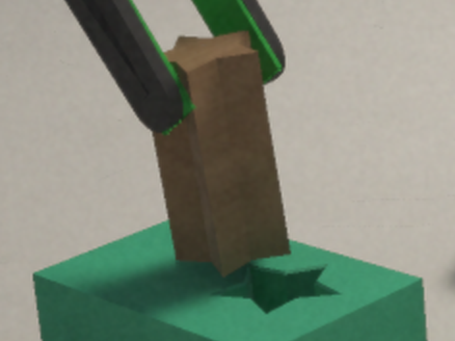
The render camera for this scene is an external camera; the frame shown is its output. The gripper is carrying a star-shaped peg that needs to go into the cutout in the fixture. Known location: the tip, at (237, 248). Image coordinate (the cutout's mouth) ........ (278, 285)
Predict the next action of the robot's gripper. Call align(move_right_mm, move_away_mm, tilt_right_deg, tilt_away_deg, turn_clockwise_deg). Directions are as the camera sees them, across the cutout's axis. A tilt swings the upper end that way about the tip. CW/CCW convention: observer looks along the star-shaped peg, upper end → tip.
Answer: align(8.2, -12.7, 4, 3, -1)
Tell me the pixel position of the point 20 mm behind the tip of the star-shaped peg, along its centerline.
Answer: (222, 167)
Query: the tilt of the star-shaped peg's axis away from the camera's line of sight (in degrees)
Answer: 65.7
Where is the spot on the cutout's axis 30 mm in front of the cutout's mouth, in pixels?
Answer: (265, 155)
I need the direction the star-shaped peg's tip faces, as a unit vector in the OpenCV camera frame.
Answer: [0.17, 0.93, 0.32]
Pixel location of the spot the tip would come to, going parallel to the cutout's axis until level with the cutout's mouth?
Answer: (239, 267)
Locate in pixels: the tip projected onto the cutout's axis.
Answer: (276, 266)
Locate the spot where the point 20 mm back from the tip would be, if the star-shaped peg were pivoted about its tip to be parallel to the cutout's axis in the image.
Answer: (228, 164)
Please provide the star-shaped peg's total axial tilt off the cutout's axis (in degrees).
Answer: 5.2
